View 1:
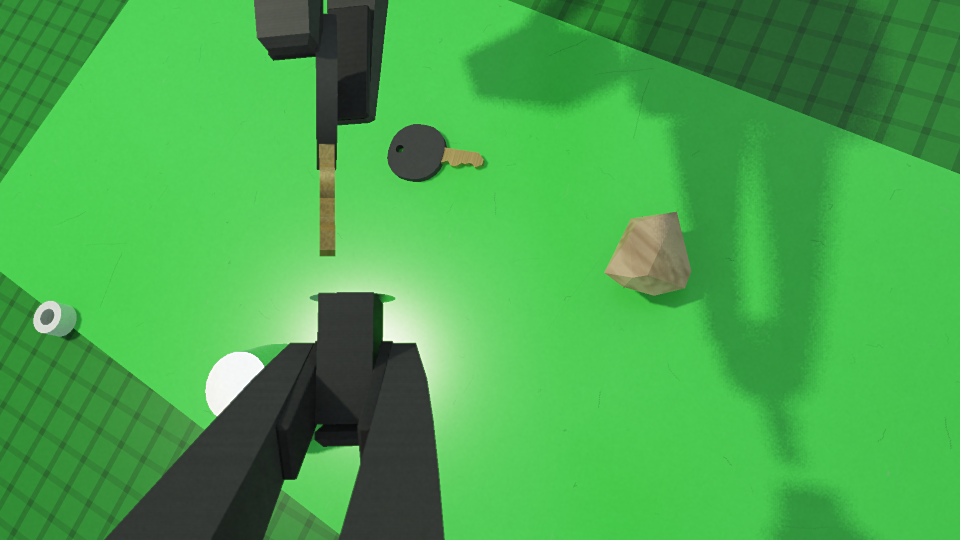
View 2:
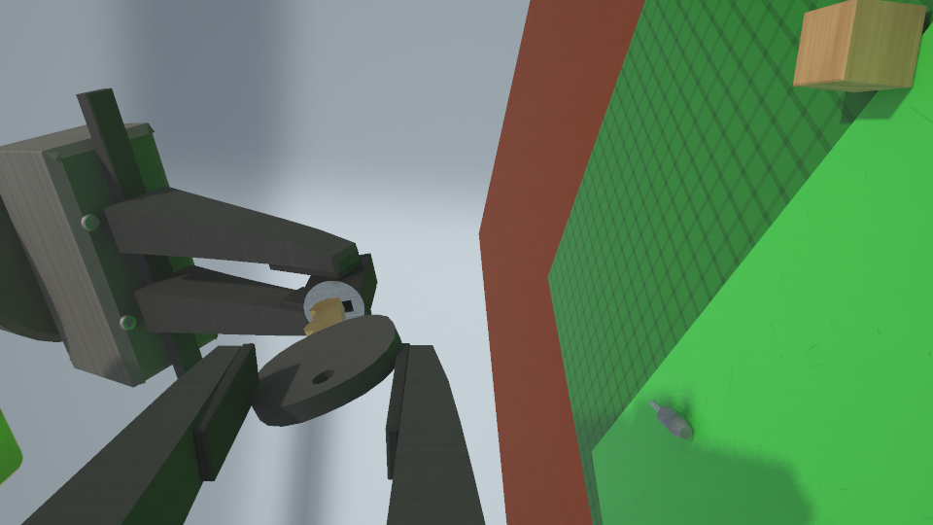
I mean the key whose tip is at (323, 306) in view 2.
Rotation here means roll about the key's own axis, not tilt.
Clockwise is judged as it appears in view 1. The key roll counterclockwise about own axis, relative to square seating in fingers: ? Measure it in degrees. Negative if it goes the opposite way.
-22

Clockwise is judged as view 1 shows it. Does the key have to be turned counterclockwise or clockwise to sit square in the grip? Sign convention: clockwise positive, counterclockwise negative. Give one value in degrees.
-22

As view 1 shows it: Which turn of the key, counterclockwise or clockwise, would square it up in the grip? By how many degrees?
22 degrees counterclockwise

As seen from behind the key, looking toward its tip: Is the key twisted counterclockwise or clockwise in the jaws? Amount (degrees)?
22 degrees counterclockwise
